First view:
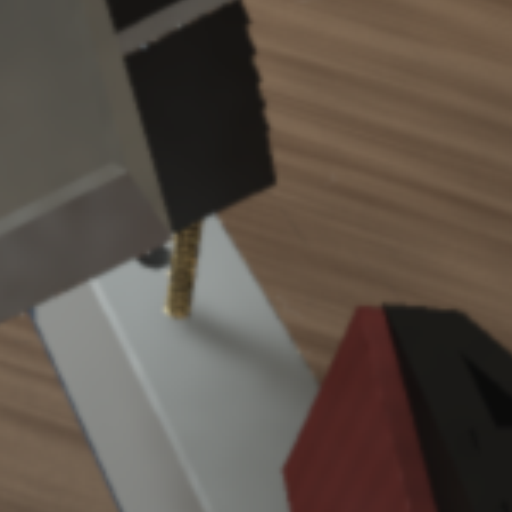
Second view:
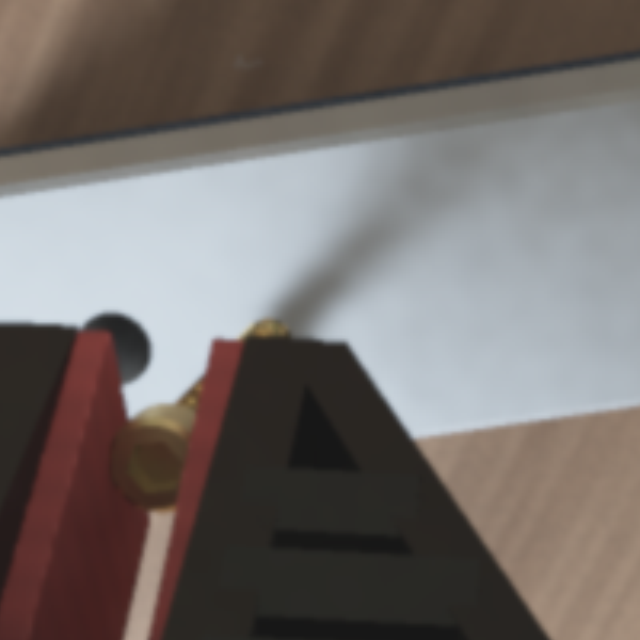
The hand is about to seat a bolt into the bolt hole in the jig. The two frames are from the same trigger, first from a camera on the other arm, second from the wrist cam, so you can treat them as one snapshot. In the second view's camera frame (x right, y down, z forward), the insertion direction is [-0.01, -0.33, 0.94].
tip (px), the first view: (177, 311)
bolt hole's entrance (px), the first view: (153, 255)
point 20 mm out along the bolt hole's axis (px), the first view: (172, 114)
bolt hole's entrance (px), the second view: (114, 349)
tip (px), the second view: (269, 341)
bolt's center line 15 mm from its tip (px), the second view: (208, 408)
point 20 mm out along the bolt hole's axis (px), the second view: (16, 445)
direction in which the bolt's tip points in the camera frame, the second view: [0.05, -0.33, 0.94]
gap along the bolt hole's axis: 0.2 mm
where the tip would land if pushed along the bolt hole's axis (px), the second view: (270, 340)
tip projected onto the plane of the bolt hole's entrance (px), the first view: (177, 312)
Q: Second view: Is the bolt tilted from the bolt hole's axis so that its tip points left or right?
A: right
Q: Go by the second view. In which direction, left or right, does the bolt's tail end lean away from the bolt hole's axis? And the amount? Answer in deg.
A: left, 3 degrees
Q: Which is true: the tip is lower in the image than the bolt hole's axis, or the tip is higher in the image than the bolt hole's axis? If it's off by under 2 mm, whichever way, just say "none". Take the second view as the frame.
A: none
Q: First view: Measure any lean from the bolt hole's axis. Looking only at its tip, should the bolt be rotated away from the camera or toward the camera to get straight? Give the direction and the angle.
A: Away from the camera, 3°
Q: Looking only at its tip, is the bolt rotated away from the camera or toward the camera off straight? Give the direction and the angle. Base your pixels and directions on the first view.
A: Toward the camera, 3°
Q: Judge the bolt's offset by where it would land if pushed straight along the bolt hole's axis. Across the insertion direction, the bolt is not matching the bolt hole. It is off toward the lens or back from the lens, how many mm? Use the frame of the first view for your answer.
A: Toward the lens, 8.7 mm.
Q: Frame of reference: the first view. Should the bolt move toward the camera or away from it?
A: away
